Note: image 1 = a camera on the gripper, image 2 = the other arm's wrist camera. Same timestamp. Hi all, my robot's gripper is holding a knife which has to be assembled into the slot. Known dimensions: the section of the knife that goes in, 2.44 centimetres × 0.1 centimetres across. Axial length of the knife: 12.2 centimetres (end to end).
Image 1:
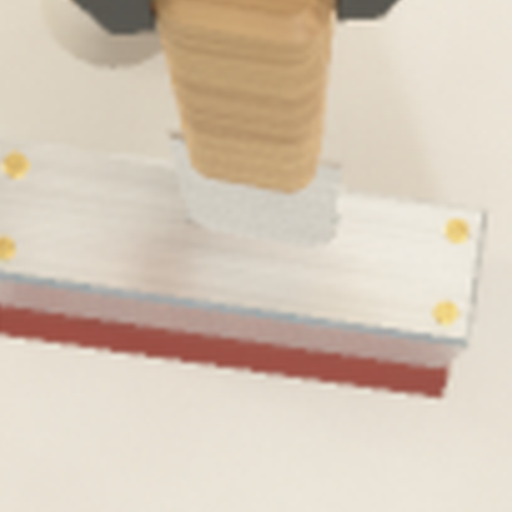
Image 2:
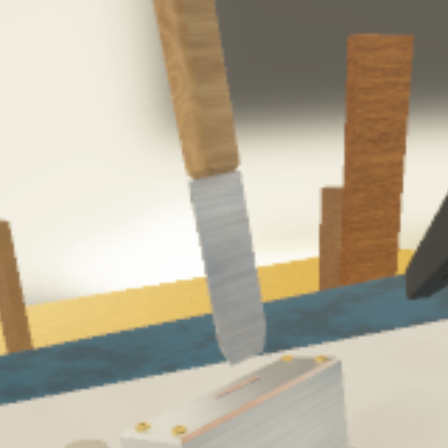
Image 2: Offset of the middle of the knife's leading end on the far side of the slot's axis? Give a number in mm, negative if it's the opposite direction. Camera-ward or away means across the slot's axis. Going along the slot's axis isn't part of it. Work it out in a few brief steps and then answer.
Tip at (247, 358), slot at (238, 386)
Gap along the axis ≈ 10.0 mm
Pushed straight in, it lands at (251, 386)
Its miss has a component of 2.5 px nearer to the camera
Scale that way ≈ 0.71 px/mm
Offset = 2.5 / 0.71 = 3.5 mm
So: -3.5
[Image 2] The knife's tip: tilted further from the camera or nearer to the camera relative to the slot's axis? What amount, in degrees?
further, 1°
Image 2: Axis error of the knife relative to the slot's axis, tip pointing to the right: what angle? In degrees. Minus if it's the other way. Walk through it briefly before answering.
Tip at (247, 358)
50 mm back along its center line: (219, 203)
If it were straight, that would be at (225, 202)
The difference has a component of 5.3 px to the left
At about 3.17 px/mm, that's 5.3 / 3.17 = 1.7 mm
Its rear end leans asin(1.7 / 50) = 2° that way, so its tip points to the right
So: 2
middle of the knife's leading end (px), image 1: (260, 238)
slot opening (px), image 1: (263, 218)
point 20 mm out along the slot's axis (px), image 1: (266, 194)
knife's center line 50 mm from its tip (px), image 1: (256, 165)
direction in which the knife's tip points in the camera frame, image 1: [-0.01, 0.07, 1.00]
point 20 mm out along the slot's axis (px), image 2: (230, 330)
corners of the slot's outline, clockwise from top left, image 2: (212, 397), (257, 375), (263, 376), (218, 397)
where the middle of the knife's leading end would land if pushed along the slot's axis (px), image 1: (259, 248)
